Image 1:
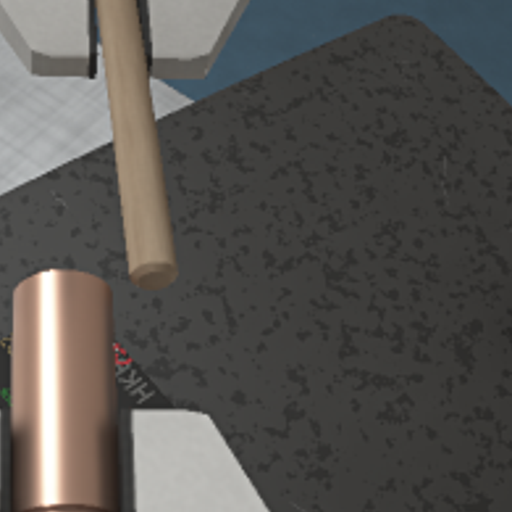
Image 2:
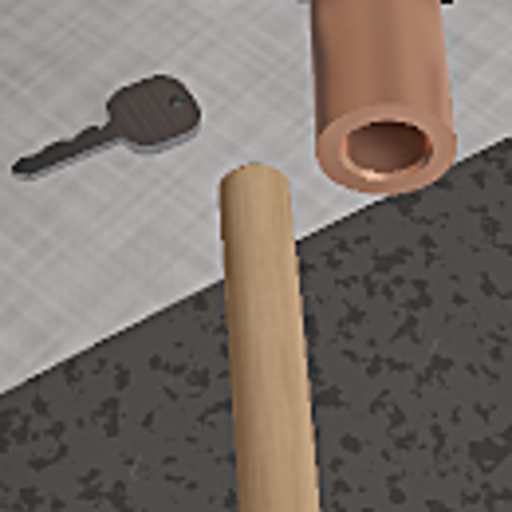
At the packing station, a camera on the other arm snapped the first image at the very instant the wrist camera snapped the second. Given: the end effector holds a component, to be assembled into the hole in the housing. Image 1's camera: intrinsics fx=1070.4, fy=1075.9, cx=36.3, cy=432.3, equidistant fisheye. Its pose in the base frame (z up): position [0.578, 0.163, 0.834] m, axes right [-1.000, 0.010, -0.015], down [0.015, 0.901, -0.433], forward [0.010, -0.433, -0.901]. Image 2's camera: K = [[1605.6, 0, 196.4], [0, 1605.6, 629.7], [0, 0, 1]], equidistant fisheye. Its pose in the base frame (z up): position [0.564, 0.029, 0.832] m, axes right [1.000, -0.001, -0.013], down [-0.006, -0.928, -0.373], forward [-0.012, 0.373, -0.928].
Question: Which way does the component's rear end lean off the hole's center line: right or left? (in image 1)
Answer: Left
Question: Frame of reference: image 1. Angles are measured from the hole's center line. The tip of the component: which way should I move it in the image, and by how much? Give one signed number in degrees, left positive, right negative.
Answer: 3.1°
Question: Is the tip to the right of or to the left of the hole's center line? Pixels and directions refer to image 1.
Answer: Right
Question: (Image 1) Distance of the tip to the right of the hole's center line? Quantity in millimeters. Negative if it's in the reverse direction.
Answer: 9.6
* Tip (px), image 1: (154, 281)
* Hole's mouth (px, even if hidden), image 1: (62, 297)
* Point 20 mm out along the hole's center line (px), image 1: (60, 146)
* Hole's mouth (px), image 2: (386, 151)
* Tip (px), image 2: (253, 179)
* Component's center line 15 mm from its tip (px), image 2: (267, 353)
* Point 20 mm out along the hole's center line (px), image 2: (402, 383)
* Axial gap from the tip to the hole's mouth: 2.4 mm
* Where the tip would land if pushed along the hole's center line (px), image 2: (252, 155)
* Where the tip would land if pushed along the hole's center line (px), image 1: (155, 300)
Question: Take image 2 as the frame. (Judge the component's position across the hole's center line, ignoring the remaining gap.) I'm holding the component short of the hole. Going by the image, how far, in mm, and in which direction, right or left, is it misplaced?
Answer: 9.7 mm, left
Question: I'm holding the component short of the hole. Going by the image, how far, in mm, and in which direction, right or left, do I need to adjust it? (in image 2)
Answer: 9.7 mm, right
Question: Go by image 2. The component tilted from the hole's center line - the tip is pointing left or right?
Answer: Left
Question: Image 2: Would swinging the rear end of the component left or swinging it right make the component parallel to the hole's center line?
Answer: Left
